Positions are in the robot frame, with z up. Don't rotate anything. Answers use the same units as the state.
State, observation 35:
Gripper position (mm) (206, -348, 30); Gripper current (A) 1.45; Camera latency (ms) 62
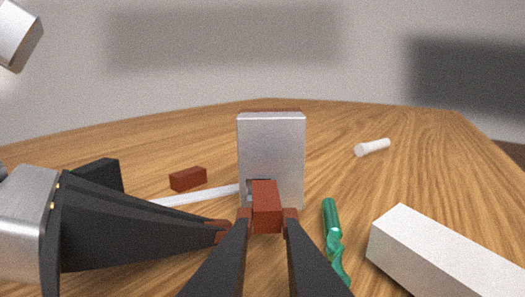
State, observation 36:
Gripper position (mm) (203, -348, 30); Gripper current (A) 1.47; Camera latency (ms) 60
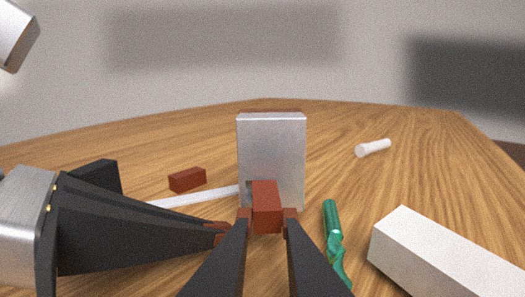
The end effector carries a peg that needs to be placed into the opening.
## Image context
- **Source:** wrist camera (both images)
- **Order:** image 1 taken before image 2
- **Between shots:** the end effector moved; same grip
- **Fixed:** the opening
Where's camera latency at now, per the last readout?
60 ms

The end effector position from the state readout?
(203, -348, 30)
